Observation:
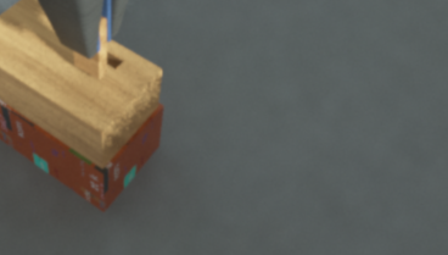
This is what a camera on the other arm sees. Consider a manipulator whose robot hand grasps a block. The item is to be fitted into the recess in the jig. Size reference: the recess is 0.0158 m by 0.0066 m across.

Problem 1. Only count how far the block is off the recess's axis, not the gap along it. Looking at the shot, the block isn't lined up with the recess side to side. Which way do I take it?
Right
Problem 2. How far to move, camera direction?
10 mm away from the camera.
